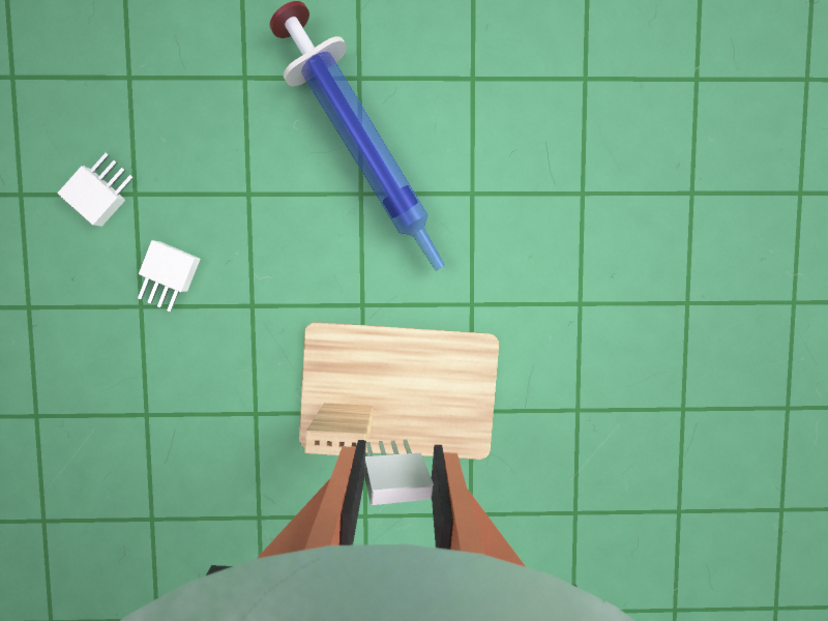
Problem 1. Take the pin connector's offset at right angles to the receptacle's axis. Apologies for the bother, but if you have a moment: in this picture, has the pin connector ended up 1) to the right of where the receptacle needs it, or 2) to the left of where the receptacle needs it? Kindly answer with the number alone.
1

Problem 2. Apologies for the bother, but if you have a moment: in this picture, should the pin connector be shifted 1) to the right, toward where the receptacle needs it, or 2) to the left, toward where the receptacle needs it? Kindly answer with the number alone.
2

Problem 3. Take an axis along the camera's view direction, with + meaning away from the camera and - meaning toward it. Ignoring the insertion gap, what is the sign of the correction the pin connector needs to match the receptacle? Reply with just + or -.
+

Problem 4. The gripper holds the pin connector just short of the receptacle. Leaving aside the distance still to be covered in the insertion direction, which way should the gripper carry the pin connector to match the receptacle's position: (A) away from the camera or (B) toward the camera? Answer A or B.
A

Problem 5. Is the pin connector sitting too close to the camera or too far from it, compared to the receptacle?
Too close

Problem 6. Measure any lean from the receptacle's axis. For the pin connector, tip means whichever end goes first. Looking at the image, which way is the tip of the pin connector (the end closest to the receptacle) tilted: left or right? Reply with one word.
left

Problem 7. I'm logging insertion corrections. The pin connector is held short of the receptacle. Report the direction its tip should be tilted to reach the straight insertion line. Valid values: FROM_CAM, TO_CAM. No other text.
FROM_CAM

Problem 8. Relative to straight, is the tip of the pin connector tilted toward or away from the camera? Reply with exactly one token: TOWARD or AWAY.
TOWARD

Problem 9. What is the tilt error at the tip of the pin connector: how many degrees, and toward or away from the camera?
13° toward the camera
